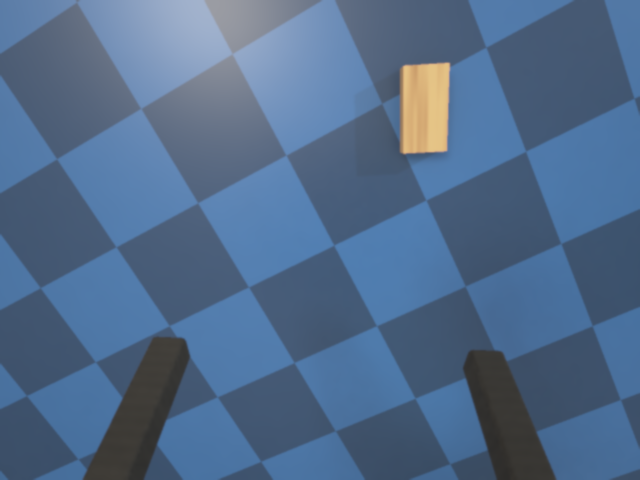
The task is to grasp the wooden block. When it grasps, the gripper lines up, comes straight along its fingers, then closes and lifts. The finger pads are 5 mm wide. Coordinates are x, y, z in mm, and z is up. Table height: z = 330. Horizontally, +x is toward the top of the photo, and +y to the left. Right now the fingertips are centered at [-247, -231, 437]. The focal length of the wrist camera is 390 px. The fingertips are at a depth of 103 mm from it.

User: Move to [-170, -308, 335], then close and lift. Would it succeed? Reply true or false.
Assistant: false

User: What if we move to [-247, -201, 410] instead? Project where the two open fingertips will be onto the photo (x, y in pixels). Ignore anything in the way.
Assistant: [131, 302] and [349, 311]

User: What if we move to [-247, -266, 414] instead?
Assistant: [322, 311] and [553, 320]

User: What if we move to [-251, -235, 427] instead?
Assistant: [219, 338] and [469, 349]

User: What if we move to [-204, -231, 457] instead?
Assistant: [132, 199] and [521, 211]

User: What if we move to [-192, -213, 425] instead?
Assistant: [118, 130] and [399, 138]

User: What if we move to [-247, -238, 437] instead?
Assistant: [216, 347] and [493, 359]

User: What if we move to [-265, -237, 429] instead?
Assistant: [224, 386] and [471, 397]
